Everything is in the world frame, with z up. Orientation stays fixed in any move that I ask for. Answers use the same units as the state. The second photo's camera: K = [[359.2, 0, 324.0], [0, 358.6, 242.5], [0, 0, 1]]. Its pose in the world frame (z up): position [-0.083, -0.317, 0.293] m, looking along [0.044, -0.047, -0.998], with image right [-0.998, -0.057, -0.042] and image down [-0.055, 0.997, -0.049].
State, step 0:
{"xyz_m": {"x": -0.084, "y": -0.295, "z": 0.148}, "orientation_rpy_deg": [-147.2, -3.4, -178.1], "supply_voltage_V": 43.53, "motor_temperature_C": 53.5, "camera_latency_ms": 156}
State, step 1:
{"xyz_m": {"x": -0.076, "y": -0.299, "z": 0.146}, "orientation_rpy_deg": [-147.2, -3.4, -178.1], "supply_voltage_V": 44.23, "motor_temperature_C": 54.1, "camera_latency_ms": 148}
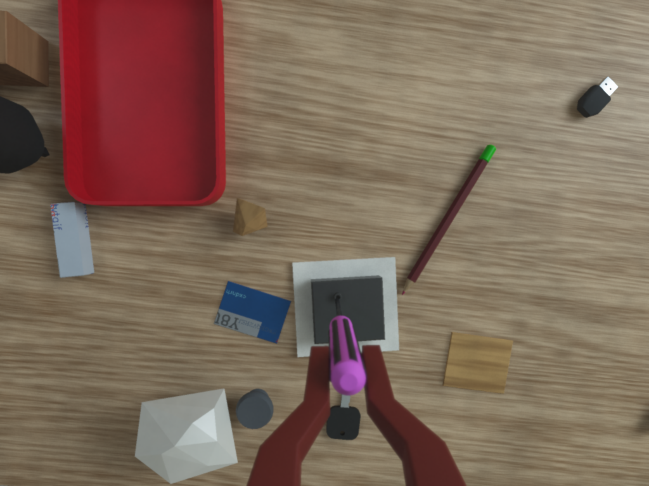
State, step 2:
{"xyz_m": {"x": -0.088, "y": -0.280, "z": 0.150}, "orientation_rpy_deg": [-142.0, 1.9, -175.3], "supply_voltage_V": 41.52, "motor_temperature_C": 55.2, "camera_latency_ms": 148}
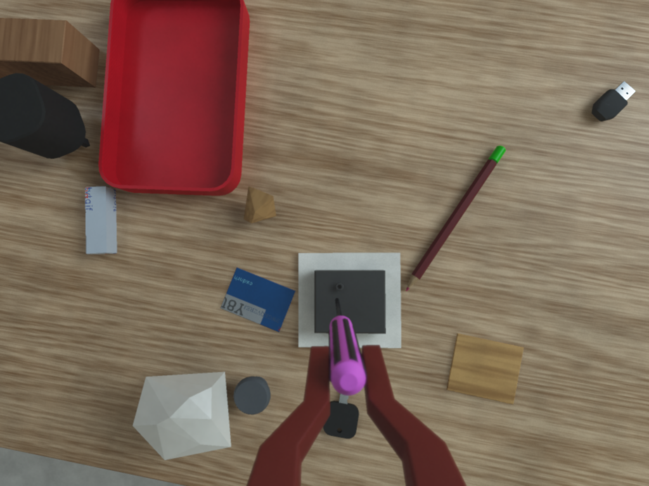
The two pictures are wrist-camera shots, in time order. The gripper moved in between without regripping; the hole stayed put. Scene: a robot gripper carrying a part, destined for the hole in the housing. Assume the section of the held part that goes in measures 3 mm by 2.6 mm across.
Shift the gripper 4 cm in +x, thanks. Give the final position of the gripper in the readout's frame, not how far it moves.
{"x": -0.048, "y": -0.280, "z": 0.150}
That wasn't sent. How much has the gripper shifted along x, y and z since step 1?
{"x": -0.012, "y": 0.019, "z": 0.004}
